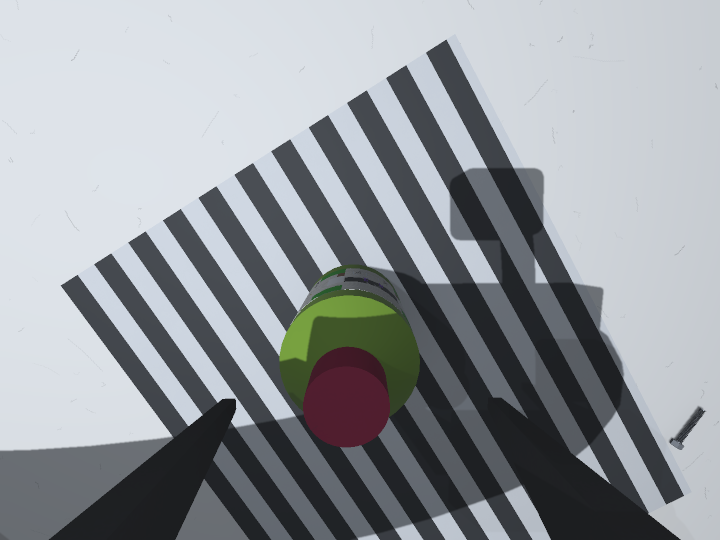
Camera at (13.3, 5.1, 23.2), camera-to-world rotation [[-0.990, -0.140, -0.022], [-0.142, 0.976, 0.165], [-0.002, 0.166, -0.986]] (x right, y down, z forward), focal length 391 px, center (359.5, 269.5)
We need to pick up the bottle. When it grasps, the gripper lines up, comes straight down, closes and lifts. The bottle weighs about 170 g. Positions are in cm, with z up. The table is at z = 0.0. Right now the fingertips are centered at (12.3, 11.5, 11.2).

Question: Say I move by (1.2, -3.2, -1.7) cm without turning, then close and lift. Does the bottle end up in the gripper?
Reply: No

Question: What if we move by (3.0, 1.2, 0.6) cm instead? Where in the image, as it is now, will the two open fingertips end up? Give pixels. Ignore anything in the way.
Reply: (134, 434) and (395, 432)

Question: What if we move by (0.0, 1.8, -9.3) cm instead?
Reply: (284, 350) and (429, 349)

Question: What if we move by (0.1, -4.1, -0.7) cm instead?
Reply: (252, 278) and (503, 277)

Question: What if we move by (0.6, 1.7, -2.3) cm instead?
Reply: (233, 413) and (444, 412)
